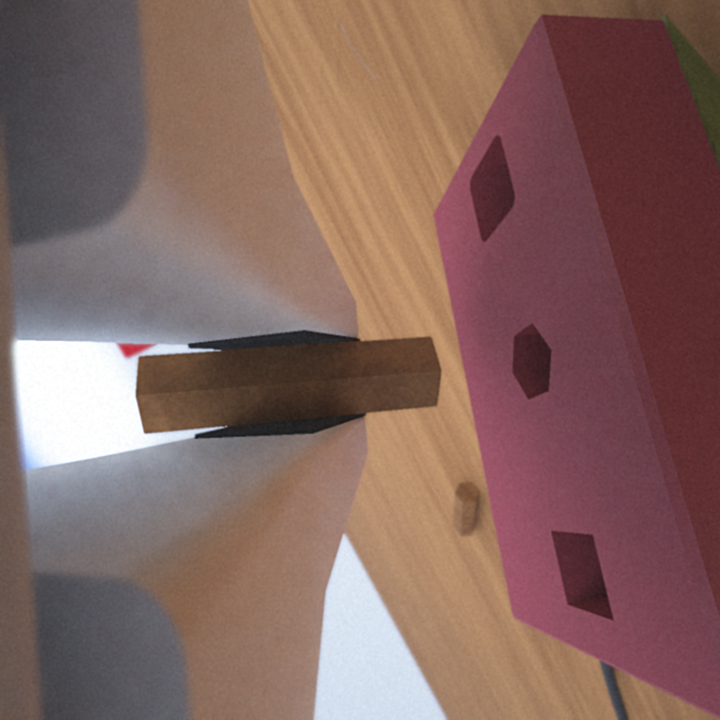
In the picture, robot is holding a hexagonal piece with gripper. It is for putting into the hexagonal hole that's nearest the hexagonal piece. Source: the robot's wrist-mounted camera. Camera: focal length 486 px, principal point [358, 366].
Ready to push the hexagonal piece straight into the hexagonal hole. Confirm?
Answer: Not yet. Roll the hexagonal piece 14° counterclockwise, as seen from its back end. Then guide it straight in.
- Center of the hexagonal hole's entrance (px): [530, 362]
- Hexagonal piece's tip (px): [428, 371]
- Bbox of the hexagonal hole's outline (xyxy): [512, 324, 551, 398]
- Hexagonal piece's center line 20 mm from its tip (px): [299, 382]
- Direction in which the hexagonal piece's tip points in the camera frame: [0.98, -0.07, 0.20]
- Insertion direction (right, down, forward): [0.98, -0.09, 0.19]
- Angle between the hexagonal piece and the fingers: 60°
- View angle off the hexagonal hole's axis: 60°
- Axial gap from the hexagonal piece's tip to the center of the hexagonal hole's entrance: 18 mm
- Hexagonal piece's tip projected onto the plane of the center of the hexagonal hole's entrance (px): [531, 361]
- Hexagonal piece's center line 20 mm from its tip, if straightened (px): [299, 384]
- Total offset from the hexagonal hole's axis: 0 mm
